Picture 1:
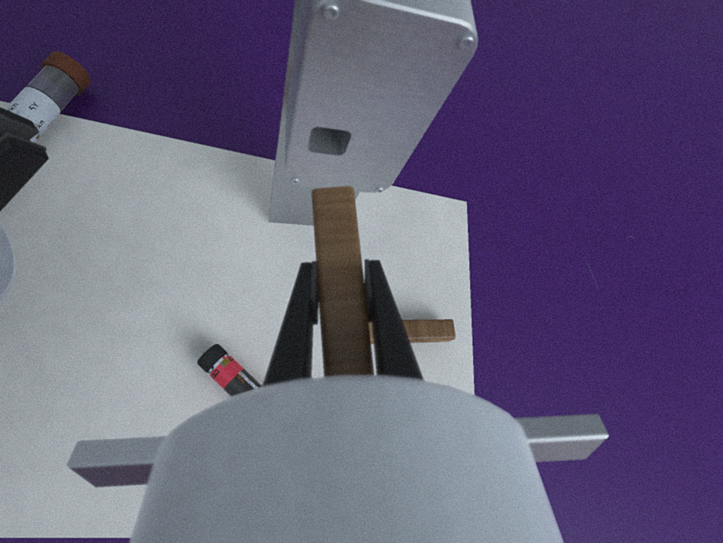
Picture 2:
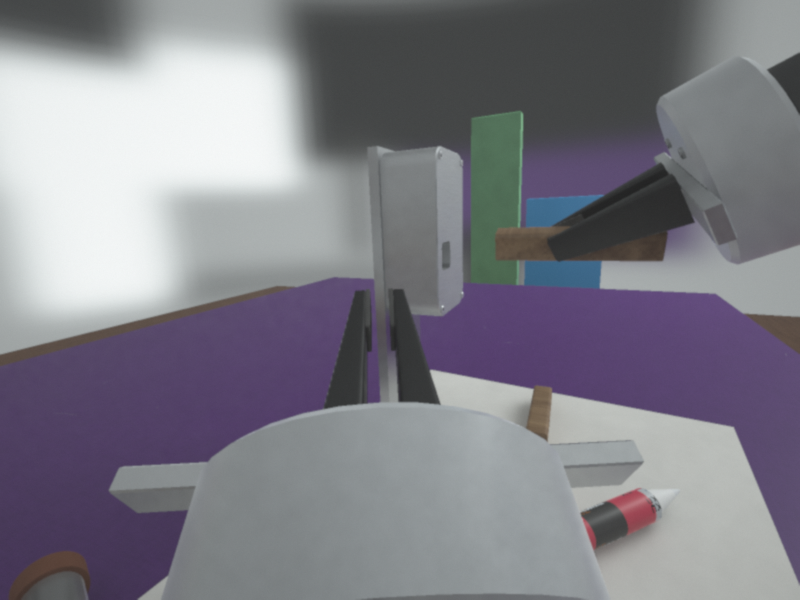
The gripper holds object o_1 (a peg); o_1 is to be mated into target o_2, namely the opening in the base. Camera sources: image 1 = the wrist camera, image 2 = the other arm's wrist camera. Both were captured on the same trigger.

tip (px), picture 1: (333, 198)
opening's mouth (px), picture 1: (328, 142)
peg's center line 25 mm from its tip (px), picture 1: (338, 259)
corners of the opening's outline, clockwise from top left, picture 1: (312, 125), (353, 131), (343, 156), (306, 151)
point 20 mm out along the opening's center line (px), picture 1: (329, 183)
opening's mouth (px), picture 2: (446, 255)
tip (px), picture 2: (497, 244)
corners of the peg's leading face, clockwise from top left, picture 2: (498, 226), (499, 252), (495, 261), (495, 235)
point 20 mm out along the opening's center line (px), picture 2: (478, 255)
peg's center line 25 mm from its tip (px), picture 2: (543, 243)
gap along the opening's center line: 0.0308 m
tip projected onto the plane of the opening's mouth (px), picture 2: (445, 244)
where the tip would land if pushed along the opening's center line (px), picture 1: (331, 131)
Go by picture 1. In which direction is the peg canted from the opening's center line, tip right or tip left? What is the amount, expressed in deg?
3° left
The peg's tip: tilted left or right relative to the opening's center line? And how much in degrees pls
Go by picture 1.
3° left
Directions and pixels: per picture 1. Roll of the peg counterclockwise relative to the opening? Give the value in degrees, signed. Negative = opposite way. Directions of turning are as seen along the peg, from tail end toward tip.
14
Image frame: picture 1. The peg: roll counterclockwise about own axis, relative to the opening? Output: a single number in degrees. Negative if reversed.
14
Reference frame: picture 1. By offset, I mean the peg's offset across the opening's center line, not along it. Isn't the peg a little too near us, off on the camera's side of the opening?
Yes
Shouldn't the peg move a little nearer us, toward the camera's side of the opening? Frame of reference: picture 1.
No
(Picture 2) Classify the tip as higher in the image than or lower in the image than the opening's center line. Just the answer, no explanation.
higher
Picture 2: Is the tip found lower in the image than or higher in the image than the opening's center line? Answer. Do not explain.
higher
